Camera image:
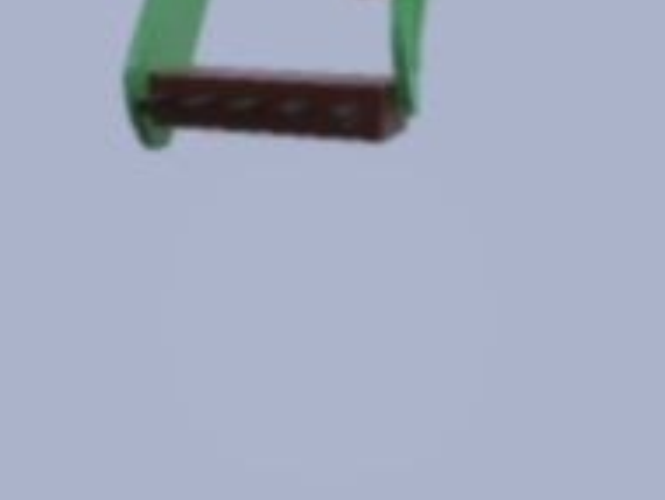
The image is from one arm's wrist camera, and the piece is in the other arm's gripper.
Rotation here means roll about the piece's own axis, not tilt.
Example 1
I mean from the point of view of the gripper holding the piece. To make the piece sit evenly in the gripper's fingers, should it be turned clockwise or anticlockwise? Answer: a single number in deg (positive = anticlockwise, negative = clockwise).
-10
